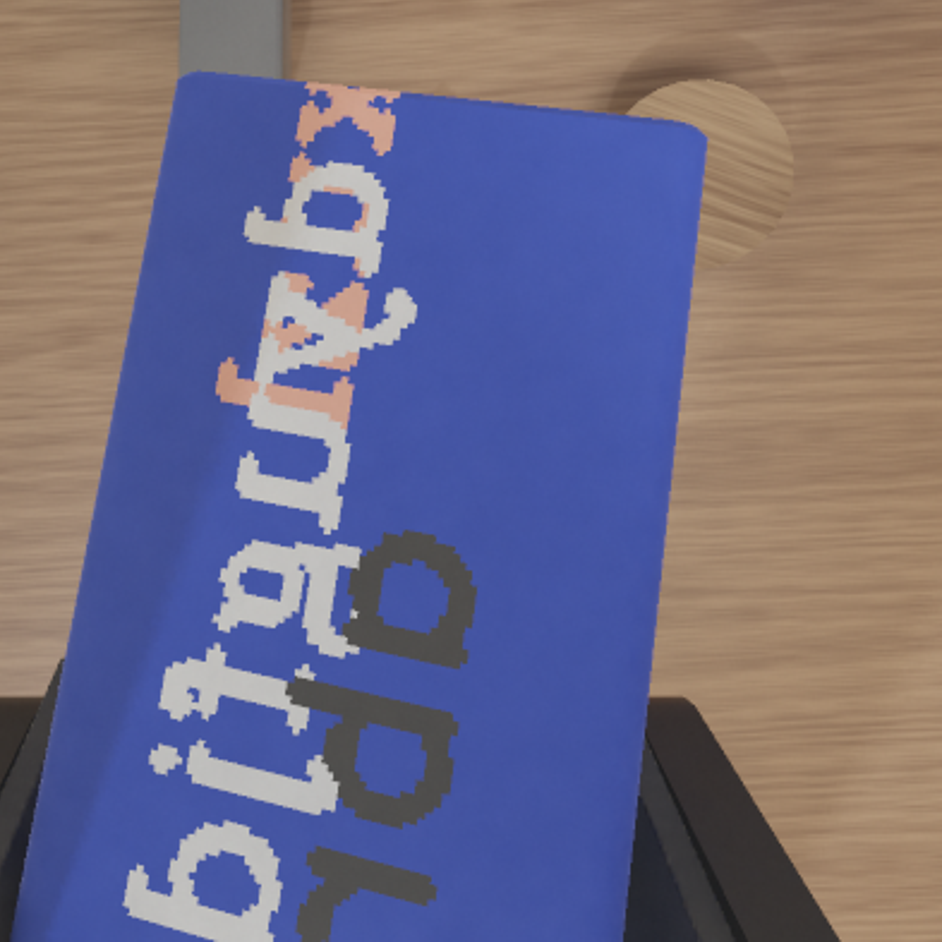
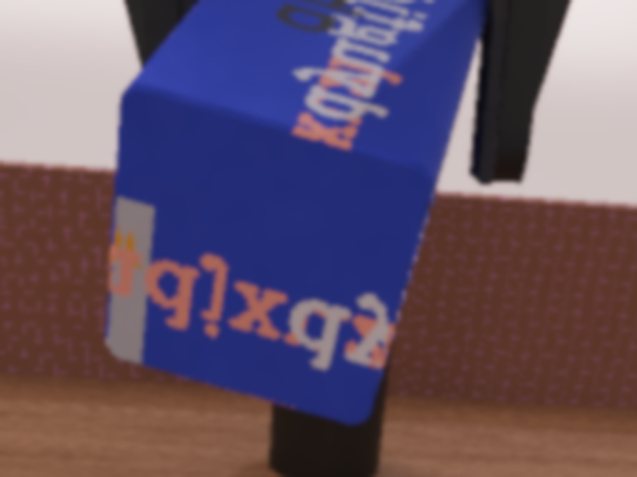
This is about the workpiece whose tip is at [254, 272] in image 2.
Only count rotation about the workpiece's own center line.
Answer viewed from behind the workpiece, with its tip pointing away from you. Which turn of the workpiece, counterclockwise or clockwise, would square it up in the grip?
clockwise

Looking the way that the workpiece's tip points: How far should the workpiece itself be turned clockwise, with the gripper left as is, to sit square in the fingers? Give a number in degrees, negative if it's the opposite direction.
10
